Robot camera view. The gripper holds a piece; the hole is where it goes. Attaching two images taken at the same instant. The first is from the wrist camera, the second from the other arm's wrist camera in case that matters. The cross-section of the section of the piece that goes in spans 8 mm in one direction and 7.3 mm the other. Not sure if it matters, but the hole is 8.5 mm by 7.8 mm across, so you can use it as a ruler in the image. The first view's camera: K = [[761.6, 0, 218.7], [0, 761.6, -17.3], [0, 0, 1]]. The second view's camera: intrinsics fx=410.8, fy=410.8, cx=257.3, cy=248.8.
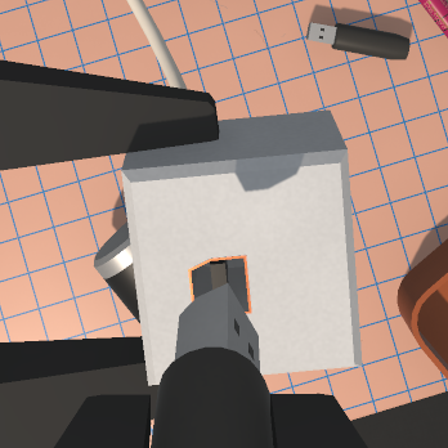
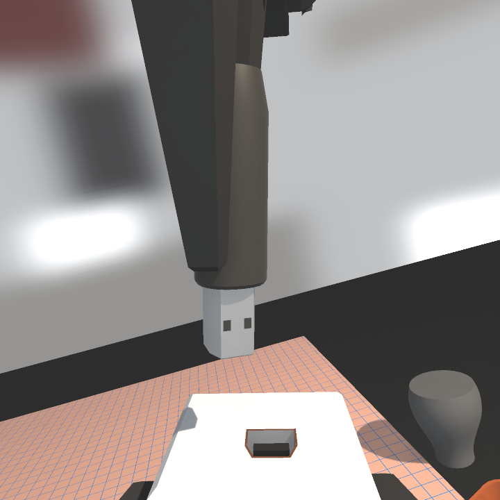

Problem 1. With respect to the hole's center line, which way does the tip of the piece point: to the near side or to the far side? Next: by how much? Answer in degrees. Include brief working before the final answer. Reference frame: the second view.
Tip at [231, 349]
20 mm back along its center line: [230, 234]
If it were straight, that would be at [226, 234]
The difference has a component of 0.4 px to the near side
At about 0.57 px/mm, that's 0.4 / 0.57 = 0.7 mm
Its rear end leans asin(0.7 / 20) = 2° that way, so its tip points to the far side
Final answer: far side, 2°

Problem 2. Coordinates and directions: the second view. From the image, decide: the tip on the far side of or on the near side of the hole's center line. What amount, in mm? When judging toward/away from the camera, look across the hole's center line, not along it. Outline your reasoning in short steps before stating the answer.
The second view: tip at [231, 349], hole at [271, 442]
The first view: tip at [216, 319], hole at [219, 287]
Let g be the gap along the axis, d the offset away from the second view's camera, and s the offset to the right in the second view
s ≈ -6.5 mm
In the second view it looks 14.7 mm out along the axis: 0.84 g + 0.53 d + 0.03 s = 14.7
In the first view it looks -0.4 mm across the axis (right is positive): 0.99 d + 0.13 s = -0.4
Solving: g = 17.4 mm, d = 0.4 mm
Final answer: far side, 0.4 mm

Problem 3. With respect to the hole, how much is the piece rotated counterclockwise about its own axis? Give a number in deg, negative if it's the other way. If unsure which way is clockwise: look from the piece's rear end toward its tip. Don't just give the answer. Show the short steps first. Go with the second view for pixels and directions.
Across its tip, its midline runs from [208, 352] to [252, 346]
Matched to the hole, that would run from [208, 349] to [254, 349]
So it's rolled about 22° counterclockwise
Final answer: 22

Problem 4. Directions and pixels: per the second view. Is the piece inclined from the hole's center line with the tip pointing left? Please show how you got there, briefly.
Tip at [231, 349]
20 mm back along its center line: [230, 234]
If it were straight, that would be at [226, 234]
The difference has a component of 4.1 px right
At about 6.03 px/mm, that's 4.1 / 6.03 = 0.7 mm
Its rear end leans asin(0.7 / 20) = 2° that way, so its tip points left
Final answer: yes
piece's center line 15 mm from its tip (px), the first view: [213, 414]
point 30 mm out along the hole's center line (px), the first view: [222, 447]
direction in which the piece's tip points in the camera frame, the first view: [0.02, -0.22, 0.98]
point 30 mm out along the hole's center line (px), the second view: [266, 276]
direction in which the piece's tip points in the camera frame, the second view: [-0.01, 0.99, 0.15]
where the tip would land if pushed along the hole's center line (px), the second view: [234, 442]
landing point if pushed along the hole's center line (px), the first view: [215, 246]

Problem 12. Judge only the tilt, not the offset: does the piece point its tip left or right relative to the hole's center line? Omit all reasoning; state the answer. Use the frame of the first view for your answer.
right

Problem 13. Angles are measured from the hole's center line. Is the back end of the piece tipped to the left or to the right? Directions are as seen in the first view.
left
